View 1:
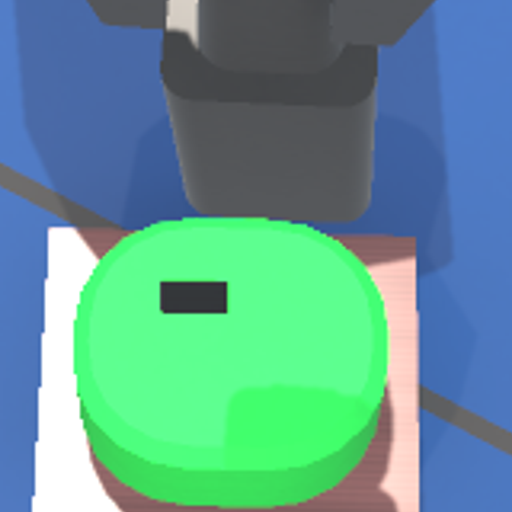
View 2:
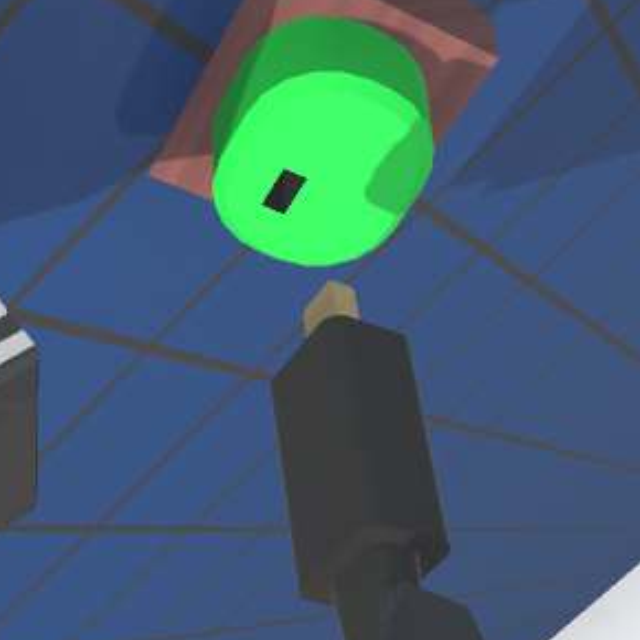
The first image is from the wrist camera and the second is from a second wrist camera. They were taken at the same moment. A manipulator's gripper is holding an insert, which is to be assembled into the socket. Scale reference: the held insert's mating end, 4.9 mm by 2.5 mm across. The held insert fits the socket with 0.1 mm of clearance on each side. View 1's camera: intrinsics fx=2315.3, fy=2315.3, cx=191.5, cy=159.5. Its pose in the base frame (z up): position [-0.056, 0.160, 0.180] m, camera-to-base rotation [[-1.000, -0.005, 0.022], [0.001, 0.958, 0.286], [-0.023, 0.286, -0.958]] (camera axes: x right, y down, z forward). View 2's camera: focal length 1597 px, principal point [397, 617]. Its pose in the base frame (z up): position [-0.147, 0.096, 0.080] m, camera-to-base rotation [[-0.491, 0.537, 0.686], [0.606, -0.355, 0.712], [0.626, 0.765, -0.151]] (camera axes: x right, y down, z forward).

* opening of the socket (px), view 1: [194, 296]
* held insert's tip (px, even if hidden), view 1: [283, 188]
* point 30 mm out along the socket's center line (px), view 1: [192, 122]
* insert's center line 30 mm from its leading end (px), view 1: [271, 25]
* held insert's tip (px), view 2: [327, 297]
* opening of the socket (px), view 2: [284, 191]
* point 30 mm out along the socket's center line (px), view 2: [292, 402]
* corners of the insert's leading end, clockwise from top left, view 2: [329, 279], [349, 286], [325, 315], [305, 308]
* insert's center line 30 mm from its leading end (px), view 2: [373, 570]
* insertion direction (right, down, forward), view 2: [-0.07, -0.80, 0.60]
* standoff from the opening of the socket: 2.2 cm
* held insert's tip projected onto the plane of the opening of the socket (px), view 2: [318, 150]
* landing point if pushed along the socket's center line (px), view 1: [274, 307]
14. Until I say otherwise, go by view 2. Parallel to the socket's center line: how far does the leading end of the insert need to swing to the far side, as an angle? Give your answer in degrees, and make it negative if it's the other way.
6
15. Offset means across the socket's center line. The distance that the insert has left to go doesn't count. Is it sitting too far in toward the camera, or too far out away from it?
Too far in toward the camera
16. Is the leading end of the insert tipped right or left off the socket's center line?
left
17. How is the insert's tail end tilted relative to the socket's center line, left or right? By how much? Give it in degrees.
right, 5°
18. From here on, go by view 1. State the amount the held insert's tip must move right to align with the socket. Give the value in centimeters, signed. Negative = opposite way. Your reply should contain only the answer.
-0.6
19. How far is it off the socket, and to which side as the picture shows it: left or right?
6 mm to the right
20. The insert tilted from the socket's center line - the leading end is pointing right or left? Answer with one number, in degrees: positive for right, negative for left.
3
